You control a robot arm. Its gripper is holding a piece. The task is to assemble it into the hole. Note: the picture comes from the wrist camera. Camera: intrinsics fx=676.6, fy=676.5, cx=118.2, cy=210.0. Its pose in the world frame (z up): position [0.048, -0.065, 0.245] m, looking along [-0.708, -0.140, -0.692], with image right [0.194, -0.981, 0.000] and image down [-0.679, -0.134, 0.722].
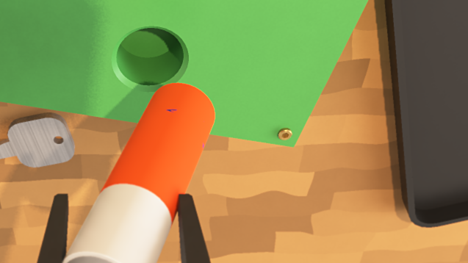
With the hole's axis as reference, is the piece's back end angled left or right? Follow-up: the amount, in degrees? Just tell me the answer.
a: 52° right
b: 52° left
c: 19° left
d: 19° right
c
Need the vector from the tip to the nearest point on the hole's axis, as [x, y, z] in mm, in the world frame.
[-4.8, 7.0, 0.0]
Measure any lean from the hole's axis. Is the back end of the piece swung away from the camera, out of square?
No
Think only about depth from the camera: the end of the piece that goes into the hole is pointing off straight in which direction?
Away from the camera
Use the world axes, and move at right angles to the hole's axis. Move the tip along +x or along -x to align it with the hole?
-x
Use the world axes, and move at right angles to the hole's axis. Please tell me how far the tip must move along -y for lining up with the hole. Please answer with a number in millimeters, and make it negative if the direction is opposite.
-7.0
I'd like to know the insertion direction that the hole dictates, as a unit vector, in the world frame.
[0.00, 0.00, -1.00]
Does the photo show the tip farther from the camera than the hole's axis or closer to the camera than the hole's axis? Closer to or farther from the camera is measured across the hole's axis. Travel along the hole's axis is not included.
closer
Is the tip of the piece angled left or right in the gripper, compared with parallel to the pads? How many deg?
right, 19°
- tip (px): [182, 111]
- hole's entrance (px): [150, 60]
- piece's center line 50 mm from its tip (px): [123, 235]
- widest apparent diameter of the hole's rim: 68 px
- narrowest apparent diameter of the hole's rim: 57 px
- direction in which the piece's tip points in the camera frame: [0.33, -0.66, 0.68]
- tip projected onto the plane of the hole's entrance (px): [176, 50]
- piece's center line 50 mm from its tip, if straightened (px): [197, 250]
